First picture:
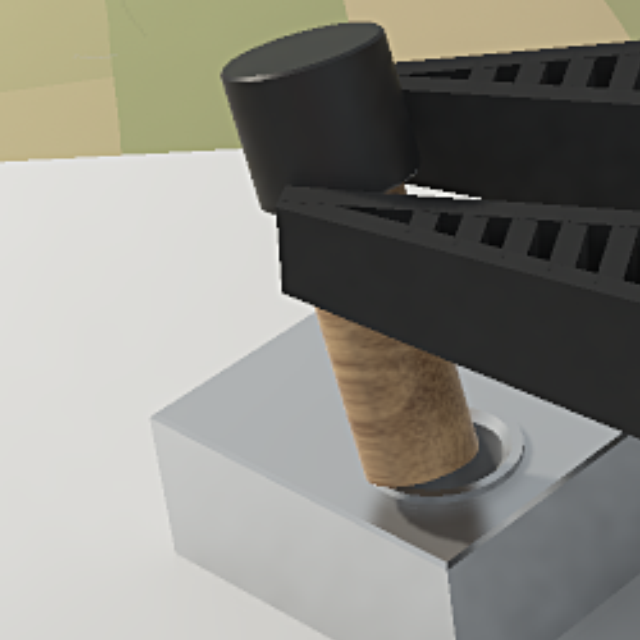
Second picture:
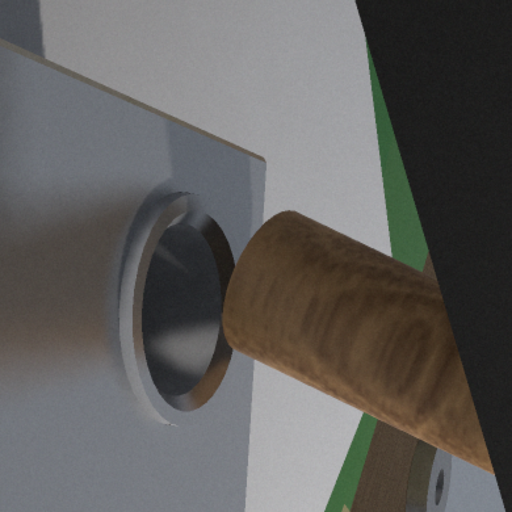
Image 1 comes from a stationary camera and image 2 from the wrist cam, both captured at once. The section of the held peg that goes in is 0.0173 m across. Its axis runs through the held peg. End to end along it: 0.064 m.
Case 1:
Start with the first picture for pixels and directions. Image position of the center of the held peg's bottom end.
(422, 460)

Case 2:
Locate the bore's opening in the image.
(442, 447)

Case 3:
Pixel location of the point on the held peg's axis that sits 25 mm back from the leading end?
(376, 304)

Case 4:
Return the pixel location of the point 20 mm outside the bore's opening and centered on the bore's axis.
(429, 336)

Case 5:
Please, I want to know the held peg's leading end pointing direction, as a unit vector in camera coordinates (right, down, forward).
[0.25, 0.91, 0.33]

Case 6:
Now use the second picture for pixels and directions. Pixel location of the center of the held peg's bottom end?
(268, 282)

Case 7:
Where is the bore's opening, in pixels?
(195, 313)

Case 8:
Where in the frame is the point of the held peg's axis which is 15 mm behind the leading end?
(386, 339)

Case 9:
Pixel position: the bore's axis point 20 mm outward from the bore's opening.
(380, 340)

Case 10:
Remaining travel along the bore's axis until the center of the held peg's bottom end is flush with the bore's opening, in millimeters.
4.3 mm

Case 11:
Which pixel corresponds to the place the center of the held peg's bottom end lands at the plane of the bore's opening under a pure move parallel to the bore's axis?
(231, 277)

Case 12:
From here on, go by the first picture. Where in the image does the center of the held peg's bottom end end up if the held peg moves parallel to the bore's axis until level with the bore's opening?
(425, 484)

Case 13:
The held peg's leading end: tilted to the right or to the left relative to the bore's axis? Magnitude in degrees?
9° right

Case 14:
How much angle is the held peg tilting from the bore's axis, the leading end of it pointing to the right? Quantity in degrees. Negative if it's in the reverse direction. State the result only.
9

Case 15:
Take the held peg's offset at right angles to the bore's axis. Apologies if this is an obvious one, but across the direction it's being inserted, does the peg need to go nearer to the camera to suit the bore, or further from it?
further

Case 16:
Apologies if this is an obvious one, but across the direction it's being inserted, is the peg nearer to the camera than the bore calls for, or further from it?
nearer

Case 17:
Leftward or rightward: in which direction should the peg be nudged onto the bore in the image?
Rightward

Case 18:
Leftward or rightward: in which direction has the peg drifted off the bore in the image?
Leftward

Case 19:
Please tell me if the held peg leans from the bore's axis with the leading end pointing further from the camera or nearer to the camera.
nearer

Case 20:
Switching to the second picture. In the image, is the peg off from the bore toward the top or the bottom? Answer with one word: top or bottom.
top
